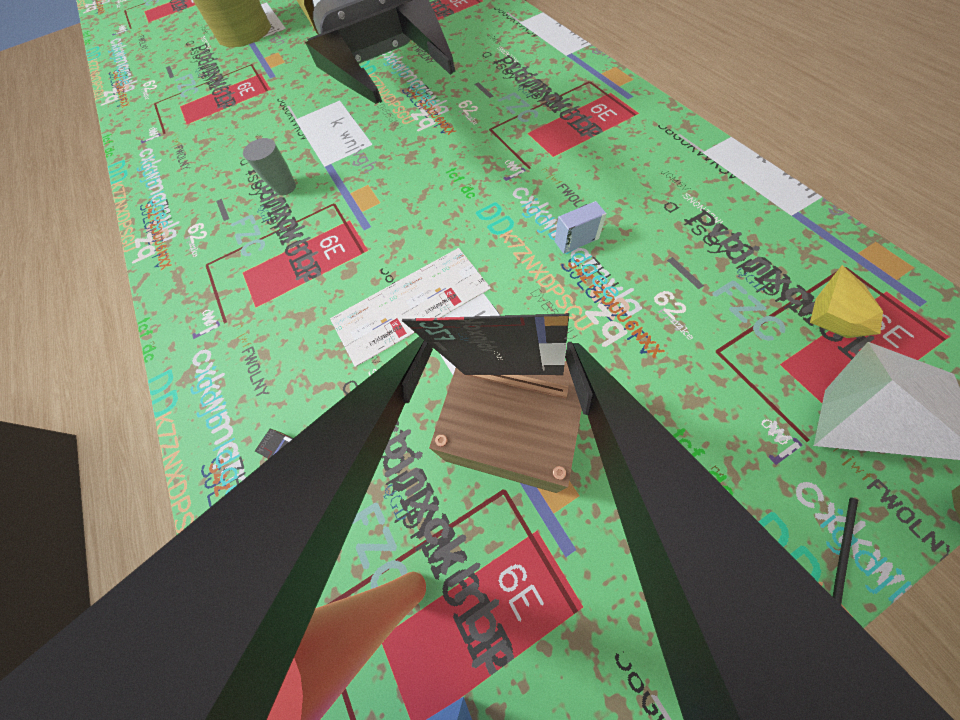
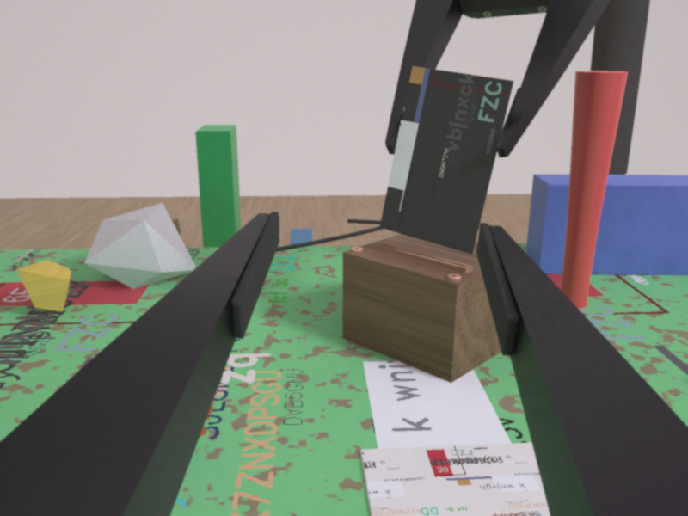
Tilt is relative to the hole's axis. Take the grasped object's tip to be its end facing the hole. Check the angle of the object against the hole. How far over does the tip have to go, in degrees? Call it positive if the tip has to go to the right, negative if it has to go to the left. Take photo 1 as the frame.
-7°

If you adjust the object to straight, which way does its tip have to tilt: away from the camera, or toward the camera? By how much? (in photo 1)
Toward the camera, 9 degrees

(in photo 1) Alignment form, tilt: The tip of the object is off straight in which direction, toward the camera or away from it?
The tip is off straight by 9° away from the camera.

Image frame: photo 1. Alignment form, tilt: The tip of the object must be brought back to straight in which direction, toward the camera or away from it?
The tip must be brought back 9° toward the camera.

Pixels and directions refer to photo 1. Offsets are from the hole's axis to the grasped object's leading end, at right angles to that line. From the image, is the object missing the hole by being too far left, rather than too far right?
Yes

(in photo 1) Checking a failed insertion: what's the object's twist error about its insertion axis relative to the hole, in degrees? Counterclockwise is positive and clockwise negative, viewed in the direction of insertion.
12°

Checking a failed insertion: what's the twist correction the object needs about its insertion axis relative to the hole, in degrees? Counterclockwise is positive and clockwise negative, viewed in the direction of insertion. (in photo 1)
-12°

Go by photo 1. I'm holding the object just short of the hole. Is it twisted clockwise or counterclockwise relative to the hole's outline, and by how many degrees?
Counterclockwise, 12 degrees.
